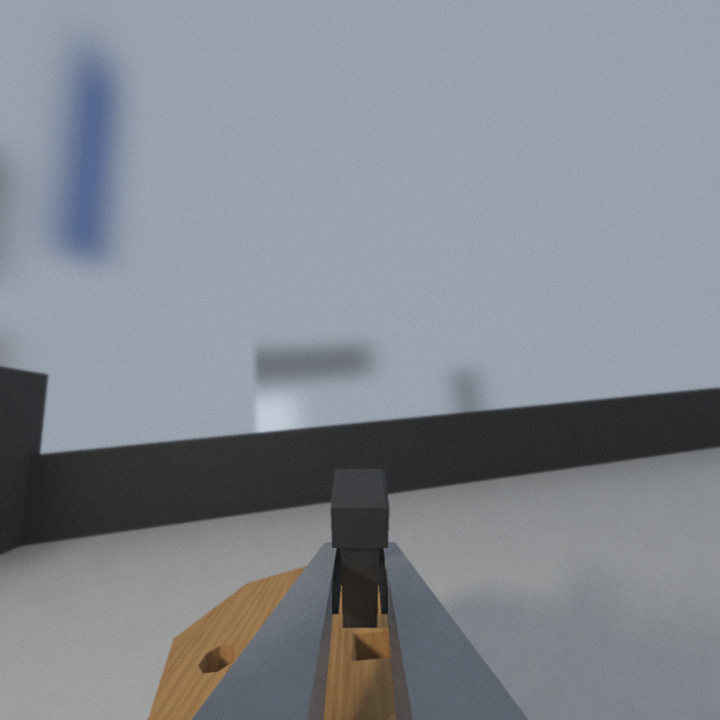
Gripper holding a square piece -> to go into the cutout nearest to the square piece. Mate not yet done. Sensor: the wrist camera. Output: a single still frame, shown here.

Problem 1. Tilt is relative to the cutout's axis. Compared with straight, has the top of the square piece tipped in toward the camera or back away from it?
It has tipped 28 degrees in toward the camera.
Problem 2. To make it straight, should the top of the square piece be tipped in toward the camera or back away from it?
It should be tipped 28 degrees back away from the camera.
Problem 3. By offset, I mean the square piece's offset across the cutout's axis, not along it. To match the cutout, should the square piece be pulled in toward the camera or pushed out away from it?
Pulled in
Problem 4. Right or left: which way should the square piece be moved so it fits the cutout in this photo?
right
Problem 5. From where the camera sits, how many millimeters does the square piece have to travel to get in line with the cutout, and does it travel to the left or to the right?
3 mm, to the right
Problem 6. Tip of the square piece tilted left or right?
Left
